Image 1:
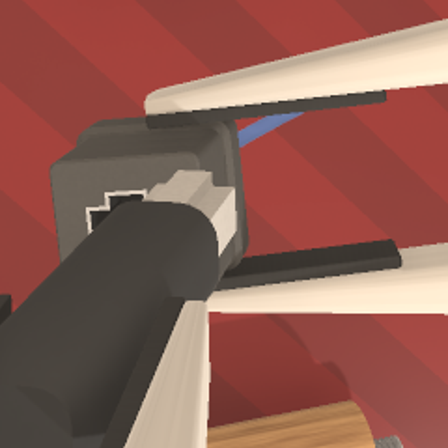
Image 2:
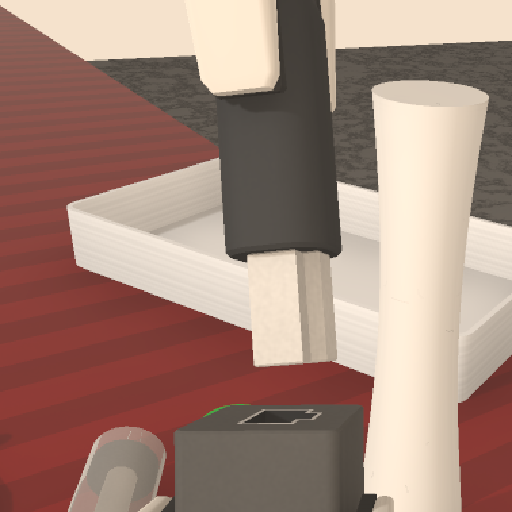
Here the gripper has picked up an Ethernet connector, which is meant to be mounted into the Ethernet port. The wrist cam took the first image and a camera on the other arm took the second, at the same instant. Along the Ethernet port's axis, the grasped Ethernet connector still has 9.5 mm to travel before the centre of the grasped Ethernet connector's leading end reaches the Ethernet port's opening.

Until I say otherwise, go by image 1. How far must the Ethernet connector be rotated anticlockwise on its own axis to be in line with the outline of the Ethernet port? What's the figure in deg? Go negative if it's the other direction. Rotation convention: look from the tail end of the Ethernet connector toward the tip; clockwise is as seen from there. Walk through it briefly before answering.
Across its tip, its midline runs from [159, 204] to [236, 208]
Matched to the Ethernet port, that would run from [159, 207] to [235, 204]
So it's rolled about 5° clockwise
=> 5
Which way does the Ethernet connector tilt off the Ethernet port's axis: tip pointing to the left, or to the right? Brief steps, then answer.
Tip at [197, 206]
50 mm back along its center line: [43, 400]
If it were straight, that would be at [79, 358]
The difference has a component of 38.4 px to the left
At about 9.76 px/mm, that's 38.4 / 9.76 = 3.9 mm
Its tail end leans asin(3.9 / 50) = 4° that way, so its tip points to the right
=> Right
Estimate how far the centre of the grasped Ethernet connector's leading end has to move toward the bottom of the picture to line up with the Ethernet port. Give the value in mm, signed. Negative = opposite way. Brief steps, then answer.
Tip at [197, 206], Ethernet port at [130, 230]
Gap along the axis ≈ 9.5 mm
Pushed straight in, it lands at [211, 187]
Its miss has a component of 45.9 px toward the top of the picture
Scale that way ≈ 6.3 px/mm
Offset = 45.9 / 6.3 = 7.3 mm
=> 7.3
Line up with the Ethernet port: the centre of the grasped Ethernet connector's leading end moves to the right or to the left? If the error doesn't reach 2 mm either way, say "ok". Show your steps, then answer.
Tip at [197, 206], Ethernet port at [130, 230]
Gap along the axis ≈ 9.5 mm
Pushed straight in, it lands at [211, 187]
Its miss has a component of 82.4 px to the right
Scale that way ≈ 6.32 px/mm
Offset = 82.4 / 6.32 = 13.0 mm
=> Left
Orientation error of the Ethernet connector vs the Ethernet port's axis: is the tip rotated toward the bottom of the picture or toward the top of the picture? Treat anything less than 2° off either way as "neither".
Up
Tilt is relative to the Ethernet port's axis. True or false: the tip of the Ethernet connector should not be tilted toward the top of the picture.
True
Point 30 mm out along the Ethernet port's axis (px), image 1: [60, 306]
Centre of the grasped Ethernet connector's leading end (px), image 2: [293, 364]
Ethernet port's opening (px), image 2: [277, 416]
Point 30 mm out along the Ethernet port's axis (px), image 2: [276, 223]
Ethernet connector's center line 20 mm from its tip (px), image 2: [283, 221]
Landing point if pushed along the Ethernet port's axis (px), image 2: [294, 433]
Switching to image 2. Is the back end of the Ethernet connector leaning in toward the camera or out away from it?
away
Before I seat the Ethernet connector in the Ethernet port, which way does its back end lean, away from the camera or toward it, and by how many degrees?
Away from the camera, by 6 degrees.
